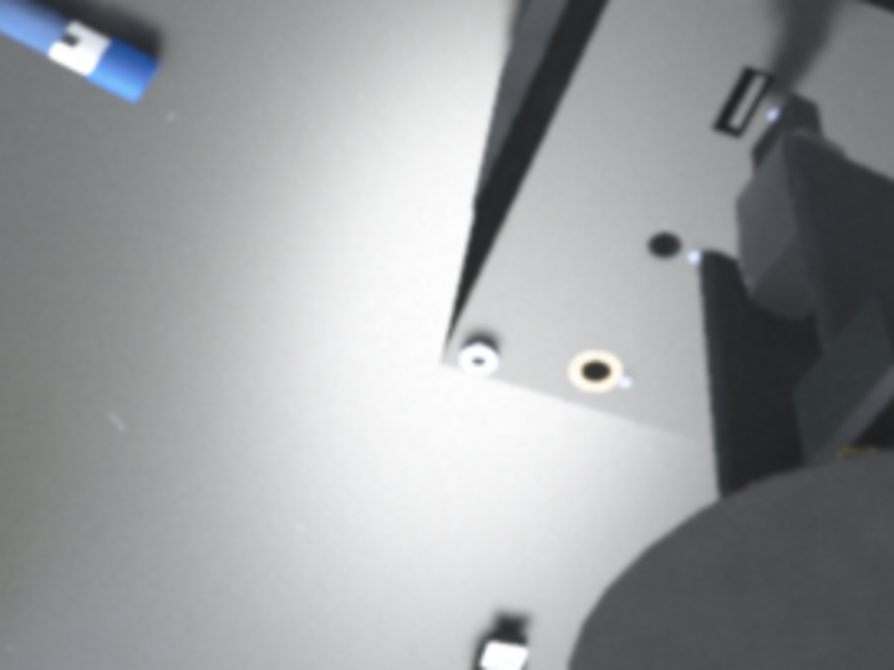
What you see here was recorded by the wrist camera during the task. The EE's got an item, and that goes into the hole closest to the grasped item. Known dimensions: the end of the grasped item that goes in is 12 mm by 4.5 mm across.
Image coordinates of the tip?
[783, 126]
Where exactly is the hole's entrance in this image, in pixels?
[742, 102]
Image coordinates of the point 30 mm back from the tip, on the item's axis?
[802, 274]
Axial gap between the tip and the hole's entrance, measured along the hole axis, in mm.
5.0 mm
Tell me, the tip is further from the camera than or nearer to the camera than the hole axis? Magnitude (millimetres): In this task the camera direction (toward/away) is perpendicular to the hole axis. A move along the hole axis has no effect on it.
Further, 1.7 mm
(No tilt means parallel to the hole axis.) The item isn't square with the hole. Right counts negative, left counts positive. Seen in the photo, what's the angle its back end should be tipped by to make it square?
-2°
